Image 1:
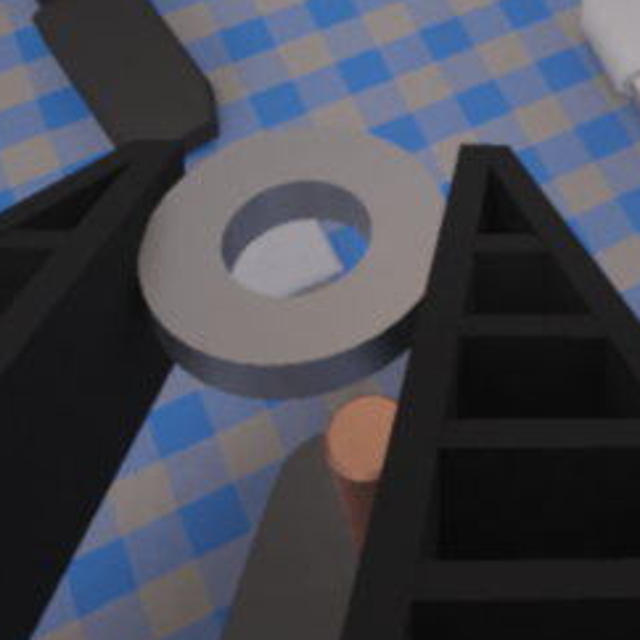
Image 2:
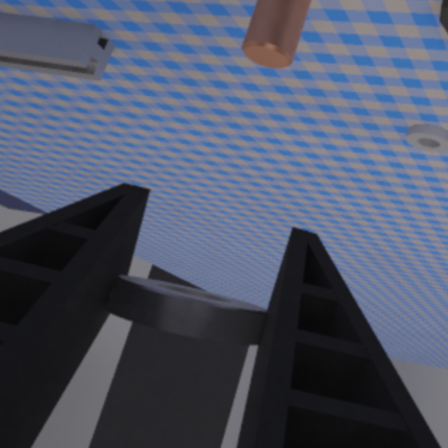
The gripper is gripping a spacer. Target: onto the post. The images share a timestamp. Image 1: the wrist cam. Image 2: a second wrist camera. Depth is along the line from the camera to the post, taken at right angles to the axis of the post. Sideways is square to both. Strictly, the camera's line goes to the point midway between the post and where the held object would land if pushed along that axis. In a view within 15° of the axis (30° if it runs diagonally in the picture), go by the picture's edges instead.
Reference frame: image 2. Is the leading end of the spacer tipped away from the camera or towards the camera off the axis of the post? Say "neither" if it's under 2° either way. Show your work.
If it were straight, the spacer would be seen about 83° from end-on
It's seen about 94° from end-on
Its rear end leans 94 - 83 = 11° away from the camera, so its leading end points towards the camera
Answer: towards
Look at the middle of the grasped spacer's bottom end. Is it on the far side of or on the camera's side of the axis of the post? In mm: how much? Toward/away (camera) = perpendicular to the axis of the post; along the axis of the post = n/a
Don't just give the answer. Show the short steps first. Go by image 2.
Image 2: leading end at [194, 293], post at [266, 57]
Image 1: leading end at [304, 274], post at [368, 433]
Let g be the gap along the axis, d the offset away from image 2's camera, and s the offset to the right in image 2
s ≈ 0.5 mm
In image 2 it looks 32.6 mm out along the axis: 0.91 g + 0.41 d = 32.6
In image 1 it looks 11.7 mm out along the axis: 0.37 g + 0.85 d + 0.36 s = 11.7
Solving: g = 37.0 mm, d = -2.5 mm
Answer: camera's side, 2.5 mm
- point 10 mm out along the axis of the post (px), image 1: [357, 390]
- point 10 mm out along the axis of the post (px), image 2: [247, 115]
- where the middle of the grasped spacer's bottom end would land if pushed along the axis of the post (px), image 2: [271, 51]
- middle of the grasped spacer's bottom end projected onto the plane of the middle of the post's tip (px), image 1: [357, 462]
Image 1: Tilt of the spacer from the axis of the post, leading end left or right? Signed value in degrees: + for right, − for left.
-3
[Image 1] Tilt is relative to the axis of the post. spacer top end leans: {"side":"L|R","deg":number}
{"side":"R","deg":3}
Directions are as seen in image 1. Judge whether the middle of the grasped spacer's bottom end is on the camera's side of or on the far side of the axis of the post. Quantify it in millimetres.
camera's side, 2.3 mm
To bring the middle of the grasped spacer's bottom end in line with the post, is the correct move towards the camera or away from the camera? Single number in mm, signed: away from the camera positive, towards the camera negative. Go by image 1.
2.3
